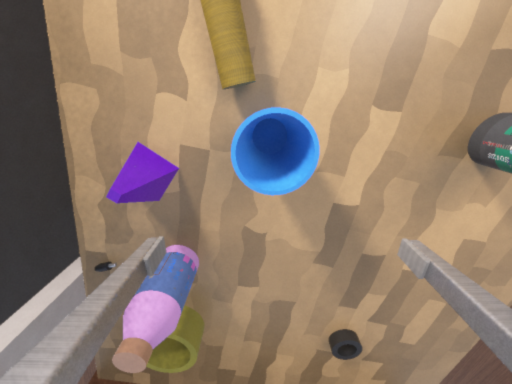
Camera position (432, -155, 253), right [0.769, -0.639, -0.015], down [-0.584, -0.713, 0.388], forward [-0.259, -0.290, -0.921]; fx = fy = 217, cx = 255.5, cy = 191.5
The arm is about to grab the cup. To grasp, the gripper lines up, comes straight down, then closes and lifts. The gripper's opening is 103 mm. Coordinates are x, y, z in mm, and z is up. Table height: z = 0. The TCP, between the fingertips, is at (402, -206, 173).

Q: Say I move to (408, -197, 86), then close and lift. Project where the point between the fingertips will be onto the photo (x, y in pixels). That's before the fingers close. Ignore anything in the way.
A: (269, 166)

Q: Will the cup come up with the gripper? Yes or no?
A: Yes

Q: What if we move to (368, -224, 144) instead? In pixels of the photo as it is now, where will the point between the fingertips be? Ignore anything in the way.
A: (251, 263)

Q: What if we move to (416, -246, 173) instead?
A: (356, 283)
